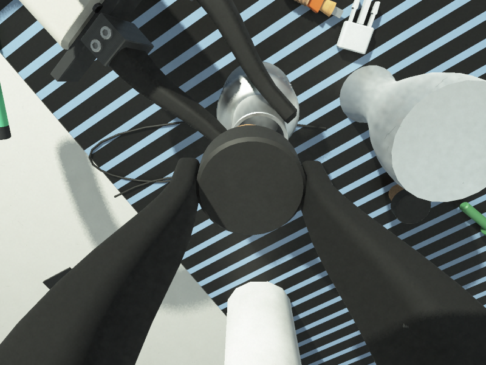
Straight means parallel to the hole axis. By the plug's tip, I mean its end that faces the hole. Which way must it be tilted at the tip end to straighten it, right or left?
right
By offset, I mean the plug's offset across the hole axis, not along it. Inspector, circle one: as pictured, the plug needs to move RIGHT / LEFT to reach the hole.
Right
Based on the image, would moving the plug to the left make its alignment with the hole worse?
Yes
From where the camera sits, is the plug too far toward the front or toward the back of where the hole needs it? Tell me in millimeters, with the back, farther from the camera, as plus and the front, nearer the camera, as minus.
-7 mm
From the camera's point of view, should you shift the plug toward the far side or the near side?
The far side
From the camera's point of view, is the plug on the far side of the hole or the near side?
The near side
